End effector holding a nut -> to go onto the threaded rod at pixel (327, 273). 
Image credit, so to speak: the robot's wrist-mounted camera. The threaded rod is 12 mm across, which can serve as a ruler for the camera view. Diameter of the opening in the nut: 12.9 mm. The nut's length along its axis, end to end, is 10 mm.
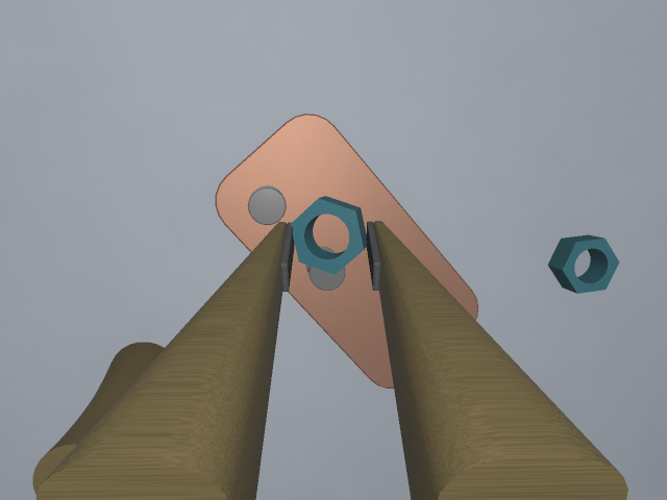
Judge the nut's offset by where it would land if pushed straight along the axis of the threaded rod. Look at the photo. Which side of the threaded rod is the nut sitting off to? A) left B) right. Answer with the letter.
B
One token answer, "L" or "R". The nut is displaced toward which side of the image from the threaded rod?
R
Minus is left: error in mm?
1.3 mm
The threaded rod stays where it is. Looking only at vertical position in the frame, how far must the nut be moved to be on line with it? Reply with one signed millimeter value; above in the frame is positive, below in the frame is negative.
-13.7 mm
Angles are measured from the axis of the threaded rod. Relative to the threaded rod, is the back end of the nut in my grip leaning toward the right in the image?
No
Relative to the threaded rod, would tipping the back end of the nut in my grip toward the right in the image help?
Yes
